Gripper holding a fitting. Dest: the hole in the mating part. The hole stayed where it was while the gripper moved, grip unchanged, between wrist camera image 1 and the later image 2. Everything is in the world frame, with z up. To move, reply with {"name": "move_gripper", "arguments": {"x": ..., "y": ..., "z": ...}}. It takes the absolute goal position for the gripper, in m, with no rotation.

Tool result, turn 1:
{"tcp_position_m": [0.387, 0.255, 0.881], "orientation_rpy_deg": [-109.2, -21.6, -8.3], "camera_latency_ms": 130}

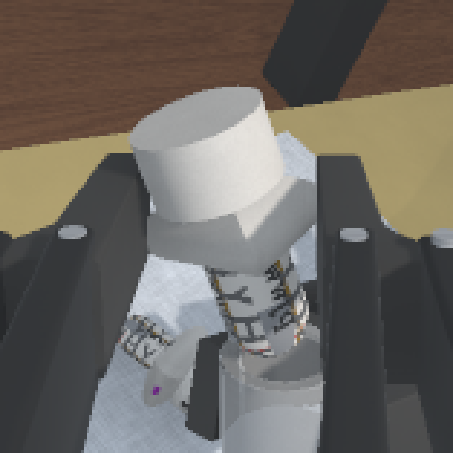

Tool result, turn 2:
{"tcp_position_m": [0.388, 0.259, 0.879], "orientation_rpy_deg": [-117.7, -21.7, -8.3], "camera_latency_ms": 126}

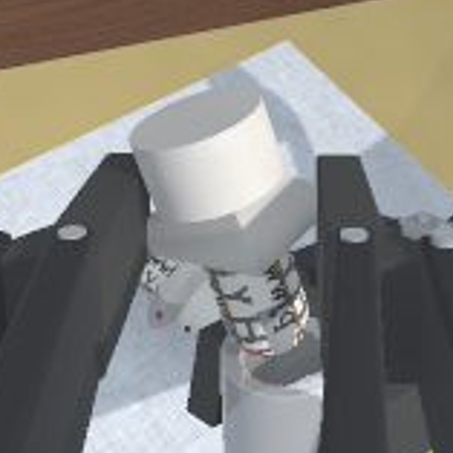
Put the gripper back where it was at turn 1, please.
{"name": "move_gripper", "arguments": {"x": 0.387, "y": 0.255, "z": 0.881}}

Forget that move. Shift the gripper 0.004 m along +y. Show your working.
Now at [0.388, 0.259, 0.879]
Move by [0.000, 0.004, 0.000]
x: 0.388 + 0.000 = 0.388
y: 0.259 + 0.004 = 0.263
z: 0.879 + 0.000 = 0.879
=> {"name": "move_gripper", "arguments": {"x": 0.388, "y": 0.263, "z": 0.879}}
